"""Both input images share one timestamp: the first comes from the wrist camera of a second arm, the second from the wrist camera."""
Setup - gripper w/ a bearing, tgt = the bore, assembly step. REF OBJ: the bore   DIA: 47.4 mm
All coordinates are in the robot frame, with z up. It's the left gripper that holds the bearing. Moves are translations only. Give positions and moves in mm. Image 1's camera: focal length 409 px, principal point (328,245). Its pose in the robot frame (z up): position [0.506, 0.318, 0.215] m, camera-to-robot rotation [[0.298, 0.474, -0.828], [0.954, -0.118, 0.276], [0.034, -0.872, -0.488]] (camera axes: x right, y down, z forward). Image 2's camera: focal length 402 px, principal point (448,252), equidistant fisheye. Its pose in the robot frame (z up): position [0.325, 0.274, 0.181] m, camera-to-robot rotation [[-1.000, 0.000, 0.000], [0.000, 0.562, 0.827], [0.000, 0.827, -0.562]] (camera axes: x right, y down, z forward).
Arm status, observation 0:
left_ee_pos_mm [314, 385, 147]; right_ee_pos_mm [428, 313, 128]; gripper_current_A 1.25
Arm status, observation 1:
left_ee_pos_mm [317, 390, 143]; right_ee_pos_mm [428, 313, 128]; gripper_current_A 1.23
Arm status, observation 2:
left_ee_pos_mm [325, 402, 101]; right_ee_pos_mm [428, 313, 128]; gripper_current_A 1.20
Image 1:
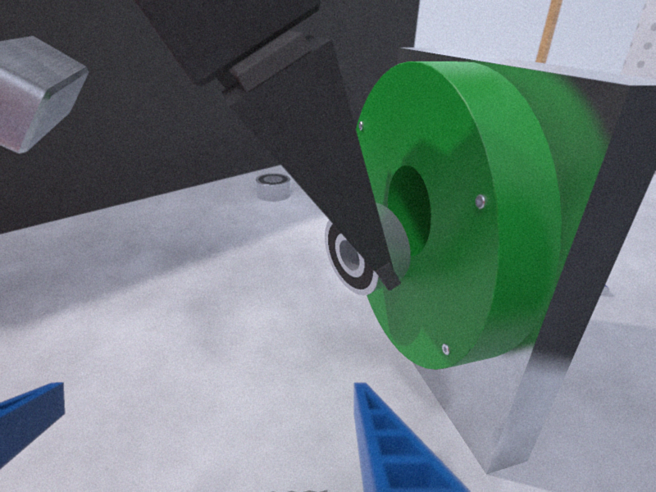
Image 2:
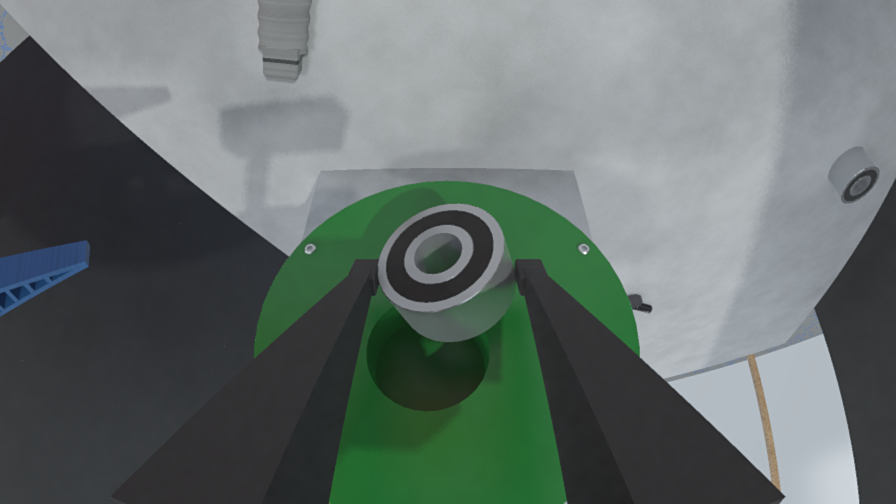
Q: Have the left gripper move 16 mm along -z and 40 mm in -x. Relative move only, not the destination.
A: [-40, 0, -16]
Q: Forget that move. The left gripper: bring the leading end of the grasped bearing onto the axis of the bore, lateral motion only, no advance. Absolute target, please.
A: [336, 402, 125]
